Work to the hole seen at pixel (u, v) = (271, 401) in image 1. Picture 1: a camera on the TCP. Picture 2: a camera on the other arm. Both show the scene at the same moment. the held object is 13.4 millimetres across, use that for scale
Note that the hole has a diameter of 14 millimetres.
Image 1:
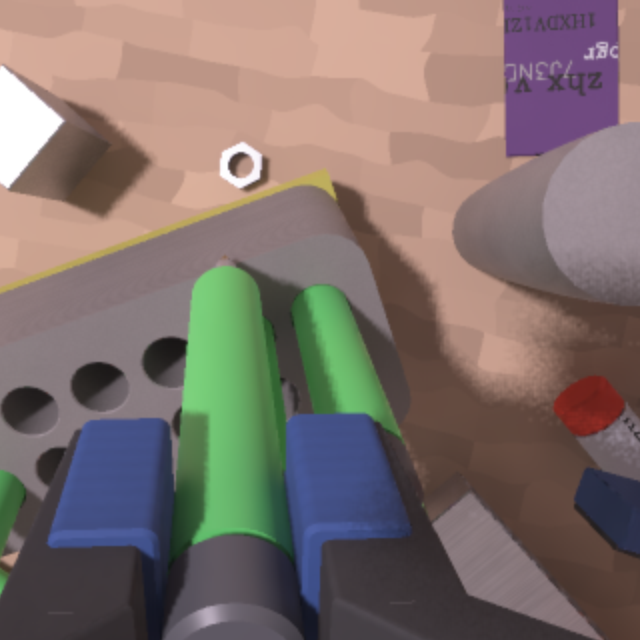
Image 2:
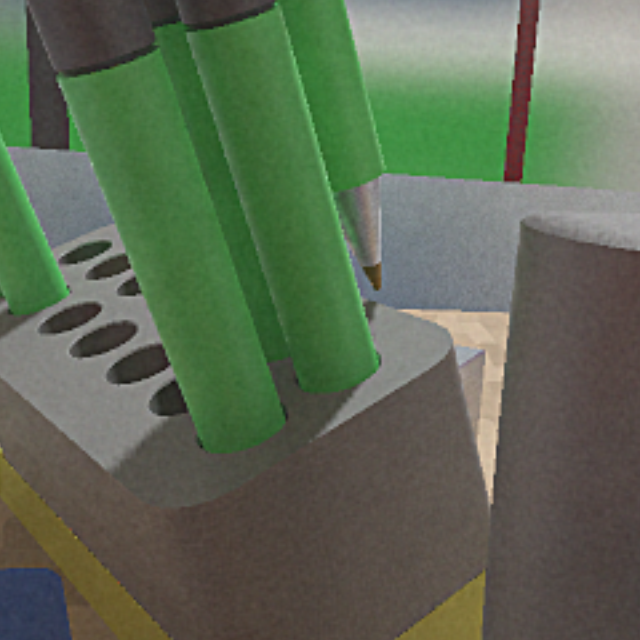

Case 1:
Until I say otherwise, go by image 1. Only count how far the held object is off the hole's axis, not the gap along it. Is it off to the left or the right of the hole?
left
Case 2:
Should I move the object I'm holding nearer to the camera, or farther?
I should move it farther.
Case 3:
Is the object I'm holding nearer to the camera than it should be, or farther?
It's nearer than it should be.
